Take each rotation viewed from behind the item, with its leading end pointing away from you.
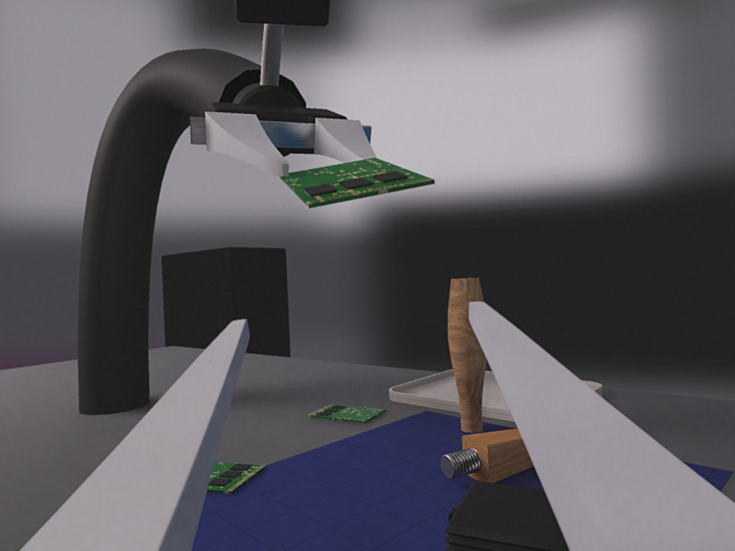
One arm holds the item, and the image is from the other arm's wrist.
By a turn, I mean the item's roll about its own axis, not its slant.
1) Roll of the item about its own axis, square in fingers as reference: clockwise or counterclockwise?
Clockwise

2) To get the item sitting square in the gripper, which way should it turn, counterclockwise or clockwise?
Counterclockwise
